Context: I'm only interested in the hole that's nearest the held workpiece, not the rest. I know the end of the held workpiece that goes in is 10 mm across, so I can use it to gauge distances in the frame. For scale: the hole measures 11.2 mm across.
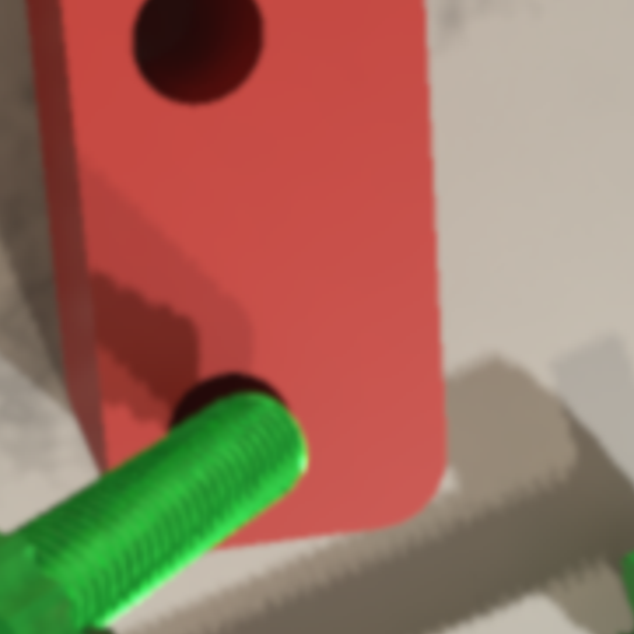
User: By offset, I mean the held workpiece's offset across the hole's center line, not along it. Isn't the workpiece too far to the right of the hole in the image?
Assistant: Yes
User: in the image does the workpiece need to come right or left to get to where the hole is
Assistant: left
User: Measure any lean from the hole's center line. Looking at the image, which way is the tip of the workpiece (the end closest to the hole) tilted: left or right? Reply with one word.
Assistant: right
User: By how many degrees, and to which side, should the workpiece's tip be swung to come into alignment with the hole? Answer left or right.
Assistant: 33 degrees, left
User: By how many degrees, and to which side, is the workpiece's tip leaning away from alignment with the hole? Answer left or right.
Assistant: 33 degrees, right
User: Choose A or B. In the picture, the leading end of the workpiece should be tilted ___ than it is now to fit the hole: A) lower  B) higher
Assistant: A
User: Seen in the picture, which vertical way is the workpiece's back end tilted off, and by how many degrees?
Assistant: Down, 3°
